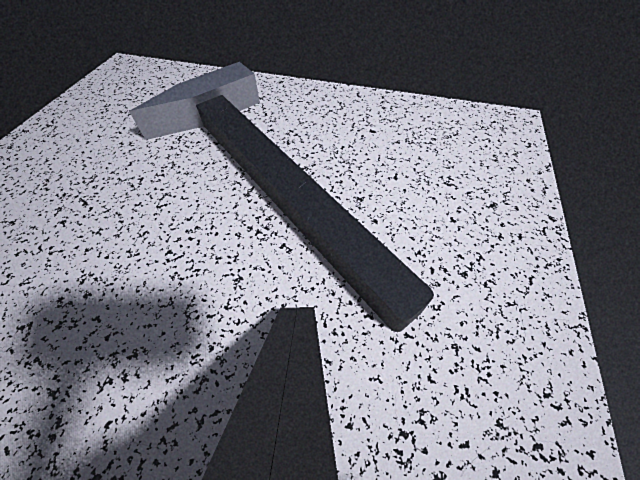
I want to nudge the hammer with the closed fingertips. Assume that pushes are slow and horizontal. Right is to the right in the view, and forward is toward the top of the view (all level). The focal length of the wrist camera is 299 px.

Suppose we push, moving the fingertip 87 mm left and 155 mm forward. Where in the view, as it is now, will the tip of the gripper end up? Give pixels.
(188, 110)

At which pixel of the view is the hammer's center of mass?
(216, 107)

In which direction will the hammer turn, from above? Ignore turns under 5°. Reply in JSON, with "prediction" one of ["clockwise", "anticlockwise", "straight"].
{"prediction": "clockwise"}
